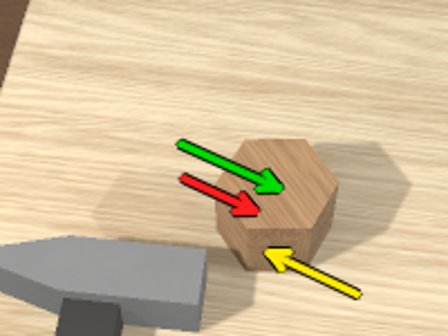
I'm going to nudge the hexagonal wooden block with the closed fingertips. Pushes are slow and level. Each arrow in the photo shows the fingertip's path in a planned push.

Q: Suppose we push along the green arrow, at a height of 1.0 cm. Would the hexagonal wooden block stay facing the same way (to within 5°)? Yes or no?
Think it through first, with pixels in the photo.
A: The push goes from (180, 144) to (278, 188).
In the photo, it goes mostly right.
The center of mass is at (275, 206). Projected to the push's height, it's at (274, 217).
The push's line passes above the center of mass.
Pushing right, above the center of mass, turns it clockwise.
Answer: No
